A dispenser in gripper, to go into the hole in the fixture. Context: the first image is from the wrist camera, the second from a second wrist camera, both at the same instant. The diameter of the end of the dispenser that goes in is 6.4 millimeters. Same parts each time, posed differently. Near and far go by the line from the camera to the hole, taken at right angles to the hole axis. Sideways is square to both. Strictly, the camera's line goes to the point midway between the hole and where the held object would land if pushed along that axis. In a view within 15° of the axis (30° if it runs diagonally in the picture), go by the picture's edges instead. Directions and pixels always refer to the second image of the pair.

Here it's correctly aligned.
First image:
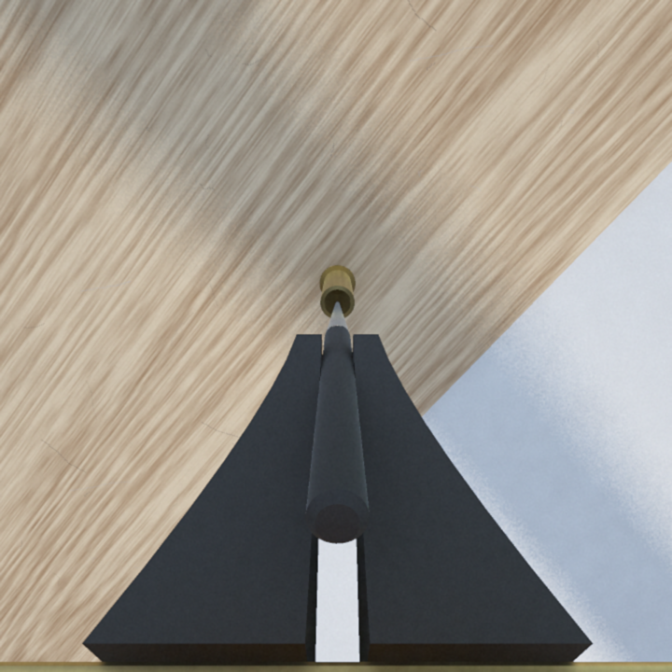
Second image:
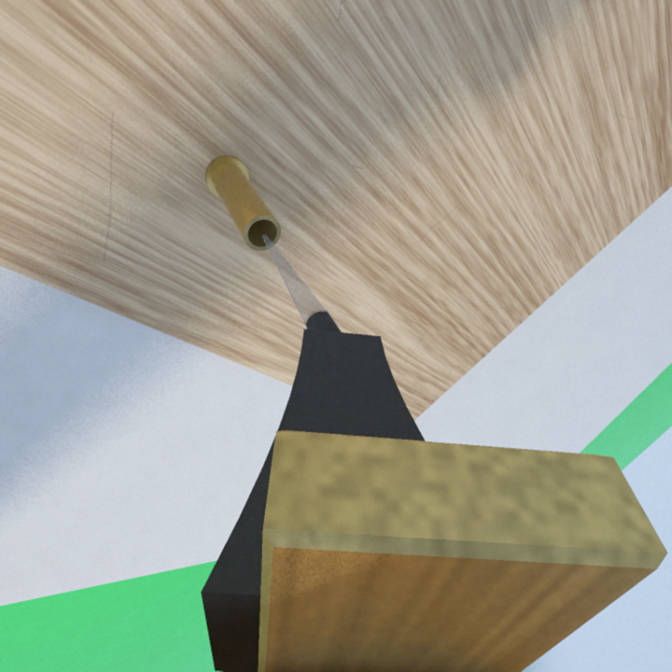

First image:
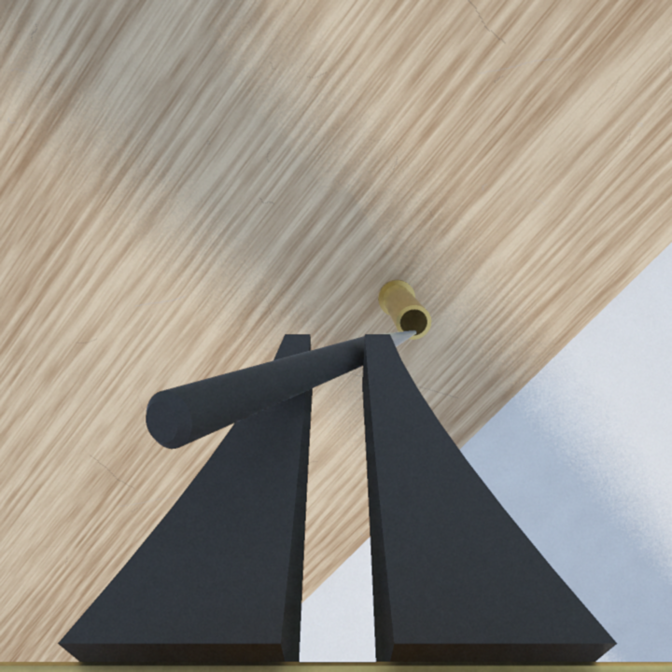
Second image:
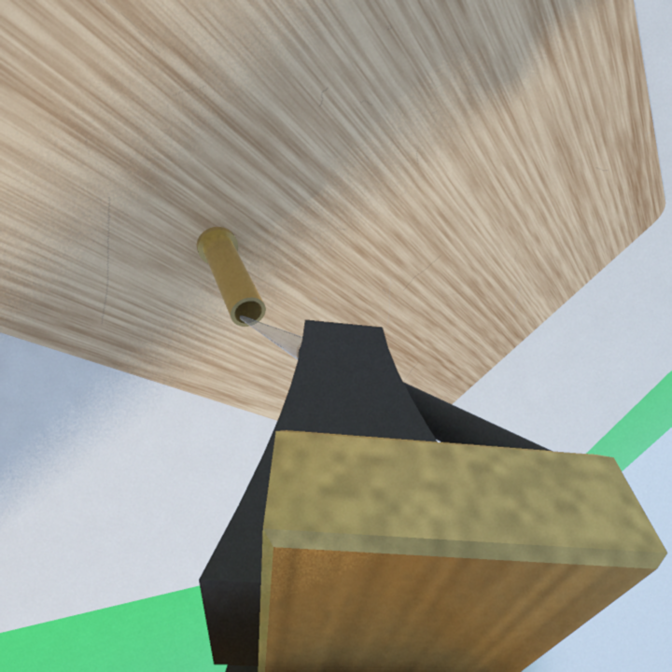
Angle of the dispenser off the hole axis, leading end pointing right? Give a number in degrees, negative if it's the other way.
-16
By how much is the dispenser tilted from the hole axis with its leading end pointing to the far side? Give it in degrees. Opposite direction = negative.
20
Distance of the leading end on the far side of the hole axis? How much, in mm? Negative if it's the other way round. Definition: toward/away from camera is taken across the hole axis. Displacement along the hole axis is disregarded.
-1
